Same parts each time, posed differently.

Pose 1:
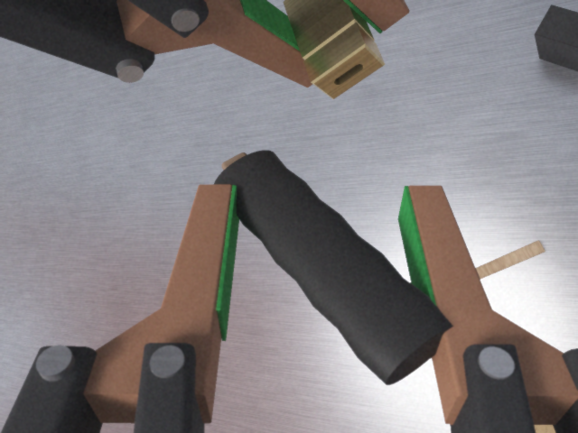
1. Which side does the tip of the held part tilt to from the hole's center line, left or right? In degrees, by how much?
23° left

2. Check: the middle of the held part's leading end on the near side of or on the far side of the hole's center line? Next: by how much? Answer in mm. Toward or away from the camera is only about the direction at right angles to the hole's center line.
12 mm to the far side

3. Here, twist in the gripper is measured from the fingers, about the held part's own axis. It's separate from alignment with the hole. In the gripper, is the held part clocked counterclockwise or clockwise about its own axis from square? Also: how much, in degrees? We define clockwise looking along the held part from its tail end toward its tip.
9° counterclockwise
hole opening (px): [348, 74]

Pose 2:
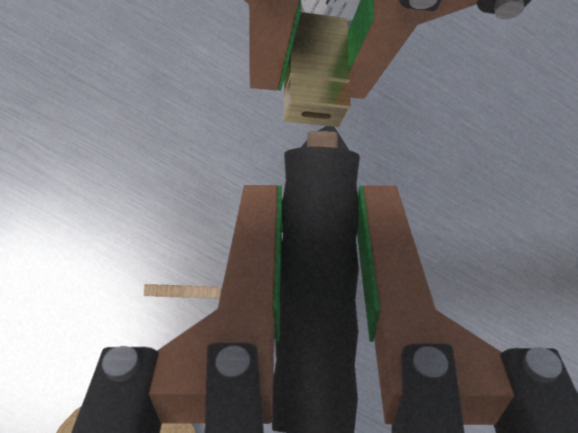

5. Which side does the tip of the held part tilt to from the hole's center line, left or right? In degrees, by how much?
3° right

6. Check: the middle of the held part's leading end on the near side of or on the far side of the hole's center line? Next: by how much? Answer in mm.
1 mm to the near side

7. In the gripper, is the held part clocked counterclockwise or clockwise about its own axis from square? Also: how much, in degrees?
0°
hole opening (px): [316, 115]

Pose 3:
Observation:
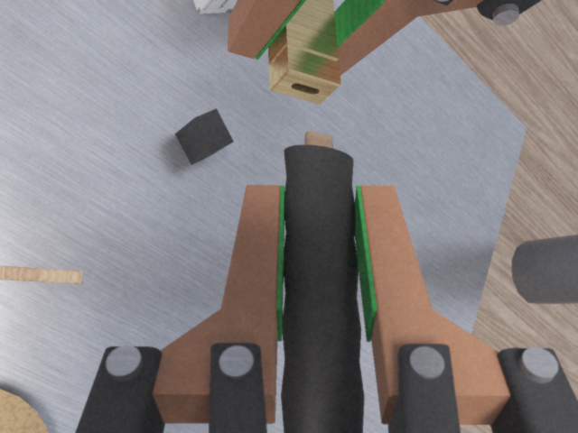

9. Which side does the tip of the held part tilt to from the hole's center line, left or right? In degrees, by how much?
3° right

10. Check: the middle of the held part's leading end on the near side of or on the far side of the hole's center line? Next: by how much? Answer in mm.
3 mm to the far side

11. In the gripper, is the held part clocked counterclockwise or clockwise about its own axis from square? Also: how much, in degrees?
23° clockwise
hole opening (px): [305, 88]

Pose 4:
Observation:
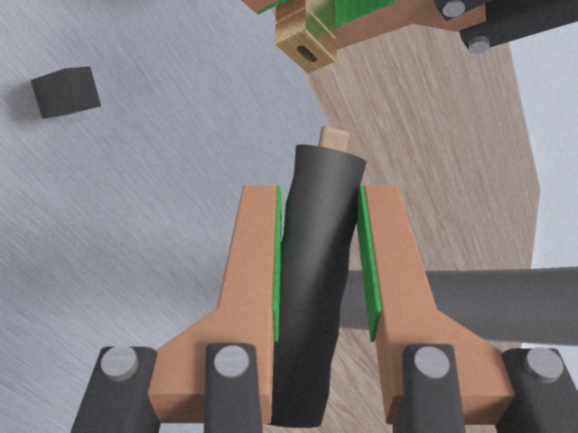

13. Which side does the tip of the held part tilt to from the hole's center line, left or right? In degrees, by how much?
11° right

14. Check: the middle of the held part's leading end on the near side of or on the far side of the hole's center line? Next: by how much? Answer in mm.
4 mm to the near side

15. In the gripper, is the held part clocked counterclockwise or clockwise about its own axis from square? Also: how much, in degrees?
22° clockwise
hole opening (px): [306, 54]

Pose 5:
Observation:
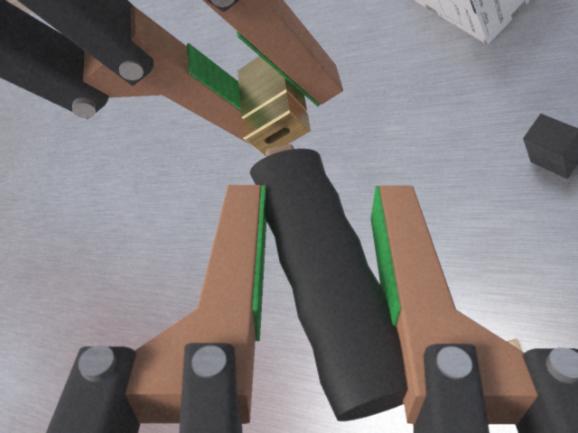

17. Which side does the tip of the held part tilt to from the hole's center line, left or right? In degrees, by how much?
10° left

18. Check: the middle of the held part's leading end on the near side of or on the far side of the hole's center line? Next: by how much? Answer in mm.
0 mm

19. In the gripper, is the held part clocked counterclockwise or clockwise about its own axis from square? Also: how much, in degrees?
2° counterclockwise
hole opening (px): [277, 135]

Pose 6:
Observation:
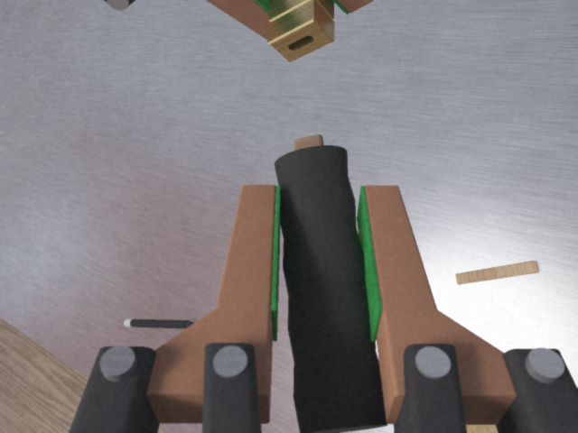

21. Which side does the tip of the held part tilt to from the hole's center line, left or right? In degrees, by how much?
6° left

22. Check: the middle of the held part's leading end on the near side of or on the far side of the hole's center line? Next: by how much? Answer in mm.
3 mm to the far side

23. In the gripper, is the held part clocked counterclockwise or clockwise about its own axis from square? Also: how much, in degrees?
13° counterclockwise
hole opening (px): [300, 43]

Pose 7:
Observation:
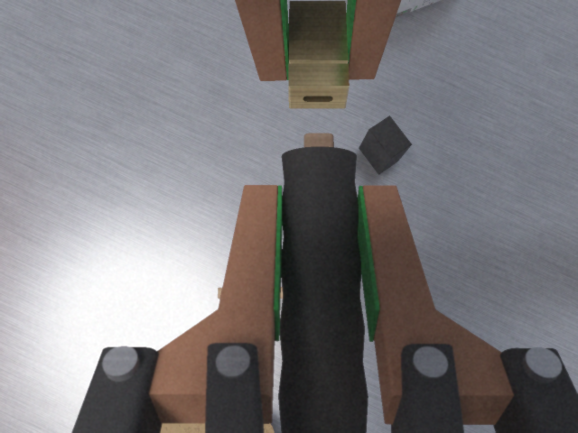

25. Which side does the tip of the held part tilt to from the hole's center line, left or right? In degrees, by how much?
0°

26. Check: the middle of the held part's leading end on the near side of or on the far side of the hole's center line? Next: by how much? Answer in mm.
0 mm

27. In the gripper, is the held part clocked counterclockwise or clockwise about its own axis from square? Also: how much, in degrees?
0°
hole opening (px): [318, 98]

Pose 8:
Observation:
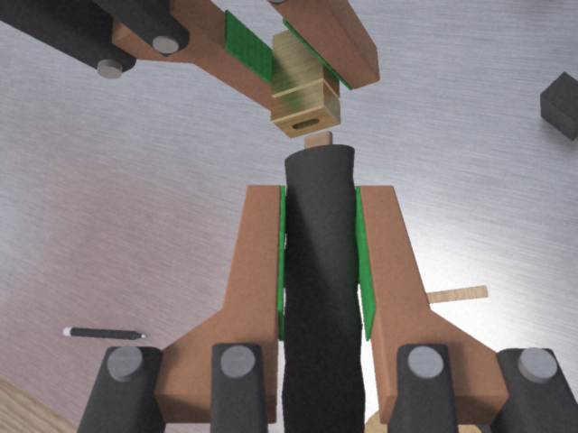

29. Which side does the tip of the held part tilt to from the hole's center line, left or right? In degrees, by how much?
0°

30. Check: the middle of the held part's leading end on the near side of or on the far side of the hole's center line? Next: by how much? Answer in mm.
1 mm to the near side

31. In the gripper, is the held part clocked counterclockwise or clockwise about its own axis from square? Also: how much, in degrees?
27° counterclockwise
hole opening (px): [305, 124]
